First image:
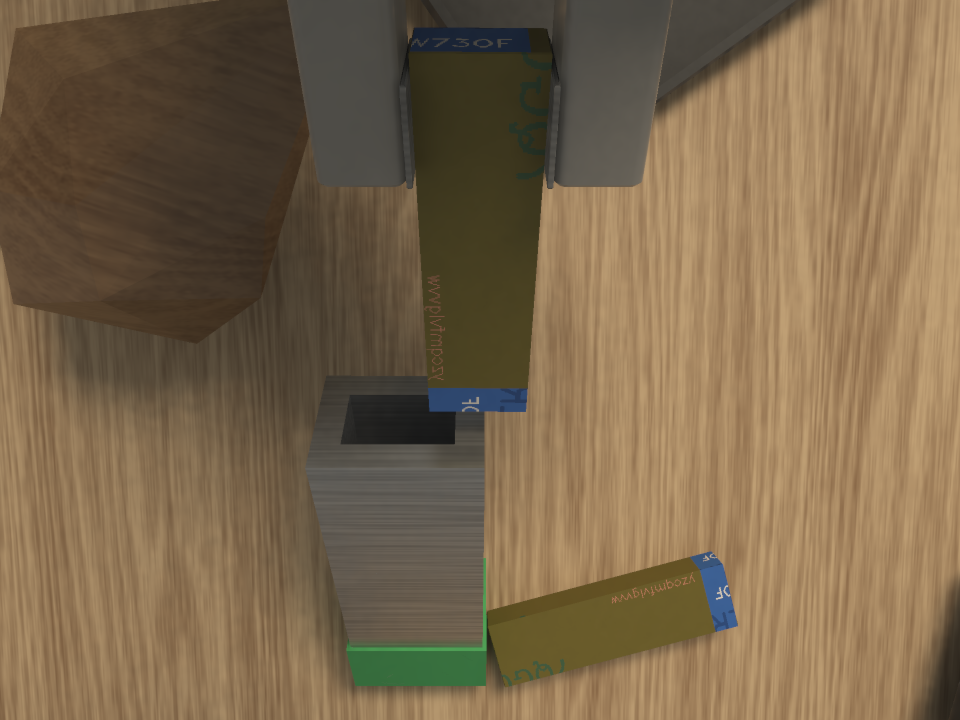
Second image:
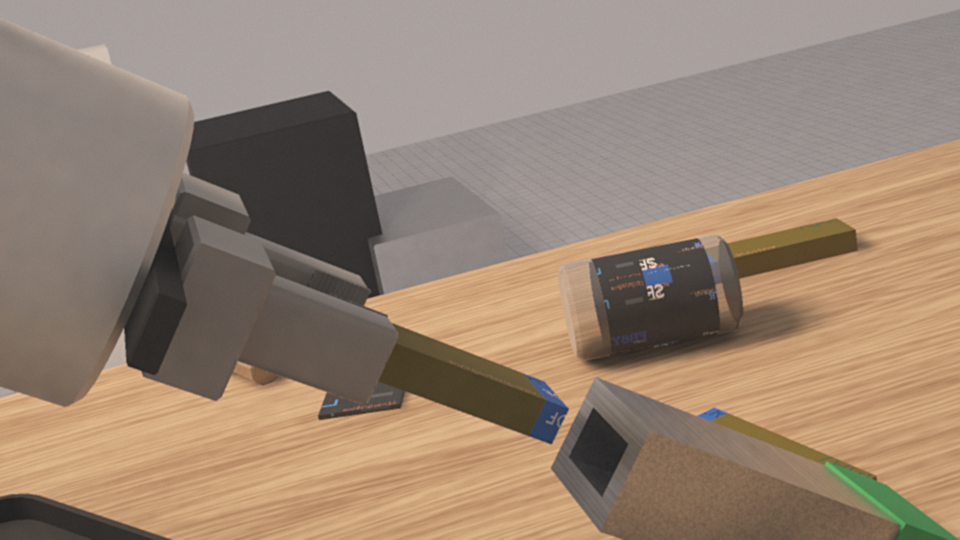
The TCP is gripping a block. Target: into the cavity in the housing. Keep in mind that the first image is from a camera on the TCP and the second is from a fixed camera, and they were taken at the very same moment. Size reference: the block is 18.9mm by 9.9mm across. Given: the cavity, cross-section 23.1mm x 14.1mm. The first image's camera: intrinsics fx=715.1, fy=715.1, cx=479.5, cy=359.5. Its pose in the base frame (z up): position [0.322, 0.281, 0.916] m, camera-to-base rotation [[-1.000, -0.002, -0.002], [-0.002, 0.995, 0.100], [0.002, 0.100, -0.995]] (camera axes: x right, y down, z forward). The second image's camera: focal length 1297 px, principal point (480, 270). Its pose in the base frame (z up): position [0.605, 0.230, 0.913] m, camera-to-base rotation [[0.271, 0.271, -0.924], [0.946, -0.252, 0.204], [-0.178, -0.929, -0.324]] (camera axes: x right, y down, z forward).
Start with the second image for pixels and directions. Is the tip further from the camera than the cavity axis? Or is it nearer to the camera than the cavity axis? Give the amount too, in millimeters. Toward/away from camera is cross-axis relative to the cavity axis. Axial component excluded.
15.5 mm further
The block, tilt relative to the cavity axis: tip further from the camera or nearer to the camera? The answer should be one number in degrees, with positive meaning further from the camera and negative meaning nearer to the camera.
-0.2
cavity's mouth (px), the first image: (400, 418)
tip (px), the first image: (477, 394)
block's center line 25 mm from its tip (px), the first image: (478, 295)
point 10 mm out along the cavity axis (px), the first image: (396, 384)
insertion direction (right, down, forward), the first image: [0.00, 0.74, 0.67]
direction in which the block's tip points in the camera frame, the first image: [-0.01, 0.74, 0.68]
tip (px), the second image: (548, 412)
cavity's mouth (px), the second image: (597, 450)
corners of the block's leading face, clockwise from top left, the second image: (545, 381), (569, 408), (552, 444), (528, 415)
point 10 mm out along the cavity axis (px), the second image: (562, 437)
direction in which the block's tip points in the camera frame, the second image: [0.87, 0.36, 0.35]
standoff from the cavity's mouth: 8.0 mm
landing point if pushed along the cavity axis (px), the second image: (575, 422)
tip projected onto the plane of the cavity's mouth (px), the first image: (477, 421)
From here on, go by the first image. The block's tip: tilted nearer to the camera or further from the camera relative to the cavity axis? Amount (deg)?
0.2° further
